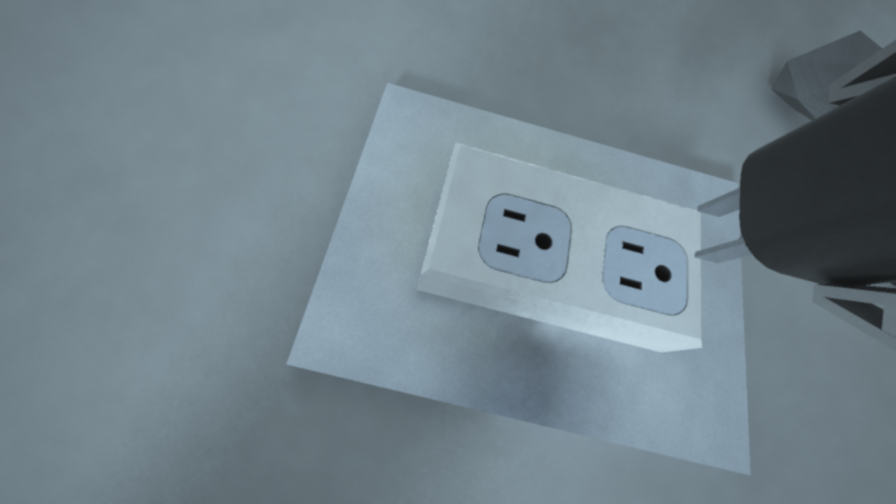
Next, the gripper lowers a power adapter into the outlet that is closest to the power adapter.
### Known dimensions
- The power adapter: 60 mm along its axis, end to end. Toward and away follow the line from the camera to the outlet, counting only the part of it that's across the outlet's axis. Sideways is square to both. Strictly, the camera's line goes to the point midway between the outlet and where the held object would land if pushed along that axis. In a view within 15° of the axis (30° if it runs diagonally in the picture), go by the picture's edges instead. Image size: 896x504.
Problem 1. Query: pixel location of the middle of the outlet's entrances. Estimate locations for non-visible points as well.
[646, 269]

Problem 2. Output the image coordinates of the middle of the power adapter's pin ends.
[724, 239]

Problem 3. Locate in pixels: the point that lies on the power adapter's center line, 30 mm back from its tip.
[857, 198]

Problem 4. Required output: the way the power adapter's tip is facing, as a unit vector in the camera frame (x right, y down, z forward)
[-0.14, 0.22, 0.97]

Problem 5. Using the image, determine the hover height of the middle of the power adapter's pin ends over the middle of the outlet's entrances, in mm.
29.1 mm

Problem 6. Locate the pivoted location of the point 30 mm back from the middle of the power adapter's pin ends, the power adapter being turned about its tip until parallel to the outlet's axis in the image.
[853, 183]

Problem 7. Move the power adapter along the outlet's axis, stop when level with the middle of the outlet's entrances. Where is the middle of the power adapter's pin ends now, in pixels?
[652, 270]

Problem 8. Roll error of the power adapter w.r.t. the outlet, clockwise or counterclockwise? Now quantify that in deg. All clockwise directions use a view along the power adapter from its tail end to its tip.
Counterclockwise, 1 degree

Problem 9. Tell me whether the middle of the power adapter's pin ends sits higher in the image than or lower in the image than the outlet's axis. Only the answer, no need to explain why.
Lower

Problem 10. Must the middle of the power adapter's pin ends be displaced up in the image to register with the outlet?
Yes

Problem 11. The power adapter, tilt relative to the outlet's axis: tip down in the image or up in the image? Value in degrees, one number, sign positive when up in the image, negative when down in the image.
5

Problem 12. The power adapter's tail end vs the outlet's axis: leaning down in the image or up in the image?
Down

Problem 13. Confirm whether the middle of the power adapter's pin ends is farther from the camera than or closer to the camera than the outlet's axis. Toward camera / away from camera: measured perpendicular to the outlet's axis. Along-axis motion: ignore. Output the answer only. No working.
Farther

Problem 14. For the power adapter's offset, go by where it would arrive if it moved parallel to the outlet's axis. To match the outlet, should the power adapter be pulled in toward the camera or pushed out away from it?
Pulled in

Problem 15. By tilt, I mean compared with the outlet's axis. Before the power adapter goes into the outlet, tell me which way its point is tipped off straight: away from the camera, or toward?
Away

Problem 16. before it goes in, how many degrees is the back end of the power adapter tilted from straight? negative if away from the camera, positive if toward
+2°
